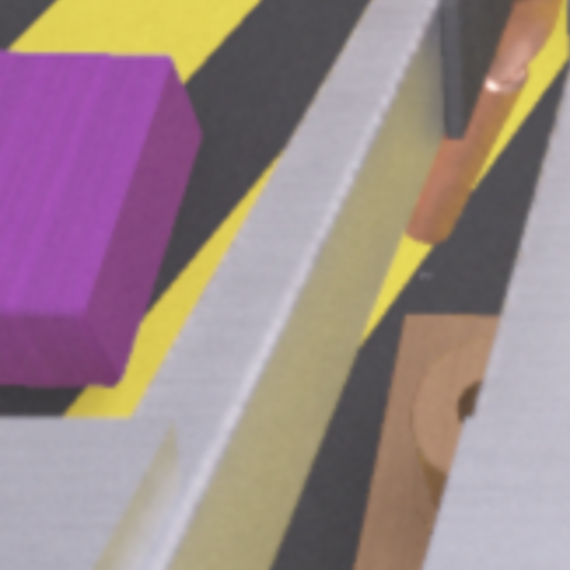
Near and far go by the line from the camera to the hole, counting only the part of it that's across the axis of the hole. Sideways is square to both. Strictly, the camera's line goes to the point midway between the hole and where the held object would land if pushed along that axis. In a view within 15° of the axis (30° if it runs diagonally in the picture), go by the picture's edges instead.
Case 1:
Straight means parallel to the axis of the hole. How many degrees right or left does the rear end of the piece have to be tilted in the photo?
23° left.

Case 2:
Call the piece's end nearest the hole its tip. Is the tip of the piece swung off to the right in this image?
No.

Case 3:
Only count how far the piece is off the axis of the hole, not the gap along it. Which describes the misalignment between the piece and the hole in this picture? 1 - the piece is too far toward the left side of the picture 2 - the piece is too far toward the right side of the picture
1
